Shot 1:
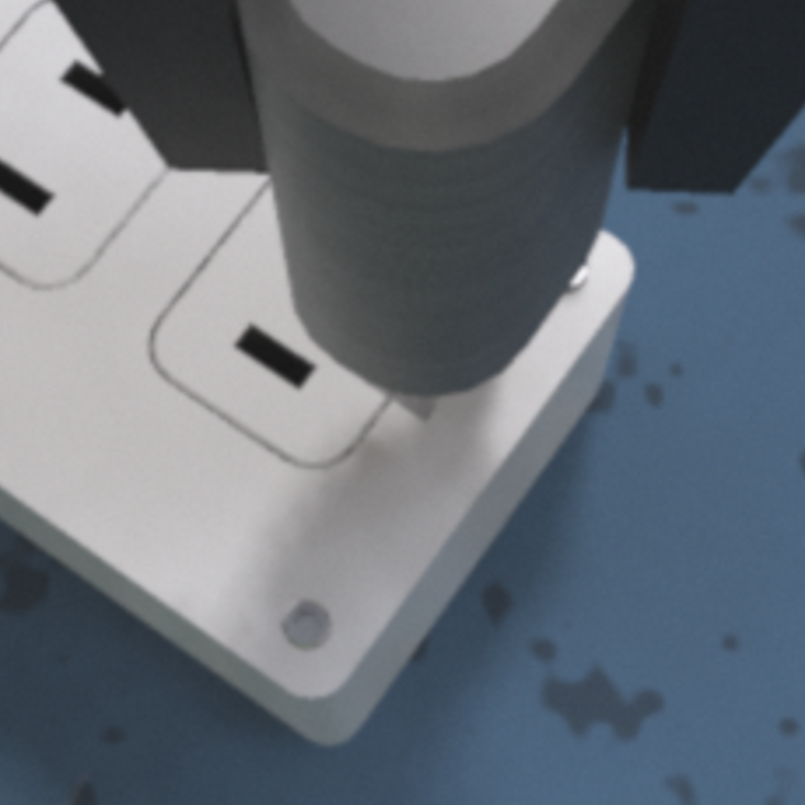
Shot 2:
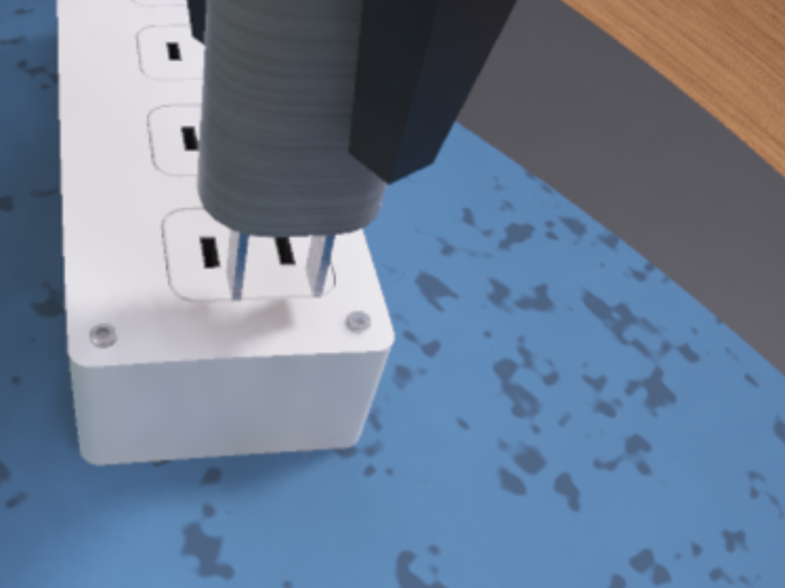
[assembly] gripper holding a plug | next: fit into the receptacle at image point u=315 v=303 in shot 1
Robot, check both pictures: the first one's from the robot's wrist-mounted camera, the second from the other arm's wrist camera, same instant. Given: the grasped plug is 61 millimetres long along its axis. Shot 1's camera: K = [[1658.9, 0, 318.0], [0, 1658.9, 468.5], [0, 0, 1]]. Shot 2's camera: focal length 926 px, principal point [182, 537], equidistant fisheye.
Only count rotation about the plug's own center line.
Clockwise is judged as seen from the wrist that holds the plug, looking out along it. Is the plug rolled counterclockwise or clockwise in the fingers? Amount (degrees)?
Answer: clockwise, 31°
